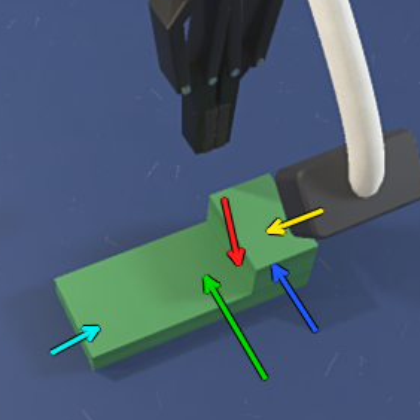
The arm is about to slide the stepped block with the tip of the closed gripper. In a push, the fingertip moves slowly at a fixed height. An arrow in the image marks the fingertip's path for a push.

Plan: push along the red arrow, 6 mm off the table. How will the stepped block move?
It slides, and turns clockwise by about 20° (seen from above).
